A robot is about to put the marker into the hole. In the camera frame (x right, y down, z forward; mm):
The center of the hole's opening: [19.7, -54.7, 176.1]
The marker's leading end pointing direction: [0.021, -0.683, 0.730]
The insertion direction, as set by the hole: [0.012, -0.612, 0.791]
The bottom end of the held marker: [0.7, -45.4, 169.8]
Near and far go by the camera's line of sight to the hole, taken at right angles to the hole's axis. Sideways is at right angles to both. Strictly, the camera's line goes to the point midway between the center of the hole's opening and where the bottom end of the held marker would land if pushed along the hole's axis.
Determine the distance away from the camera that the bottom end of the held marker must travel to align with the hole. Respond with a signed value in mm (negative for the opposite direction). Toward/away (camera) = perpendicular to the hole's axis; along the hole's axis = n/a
-1.2

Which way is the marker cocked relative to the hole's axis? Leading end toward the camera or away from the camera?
Toward

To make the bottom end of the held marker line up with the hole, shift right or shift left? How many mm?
Right, 19.2 mm

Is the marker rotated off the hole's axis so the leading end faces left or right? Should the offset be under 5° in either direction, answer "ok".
ok
